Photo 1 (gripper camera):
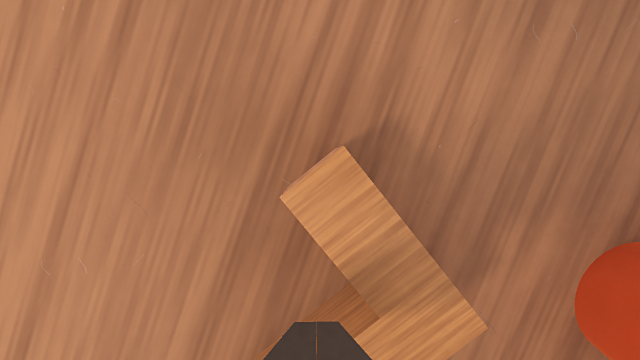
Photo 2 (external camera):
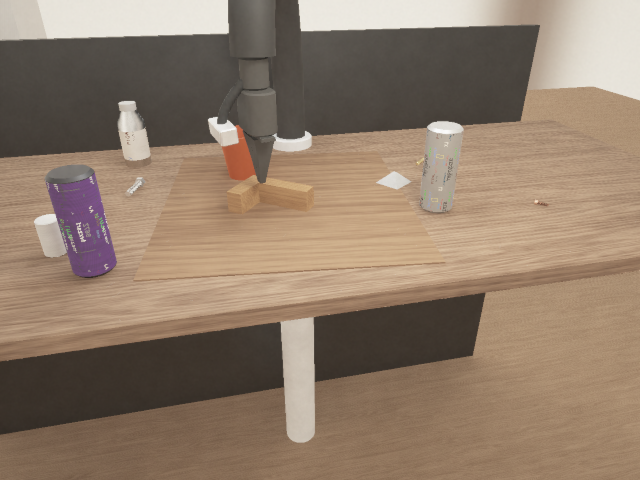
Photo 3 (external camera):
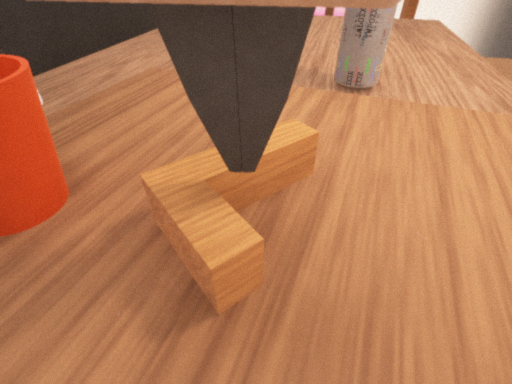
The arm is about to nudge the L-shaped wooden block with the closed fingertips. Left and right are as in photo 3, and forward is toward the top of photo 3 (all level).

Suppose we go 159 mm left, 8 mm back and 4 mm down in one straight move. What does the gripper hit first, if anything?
The cup
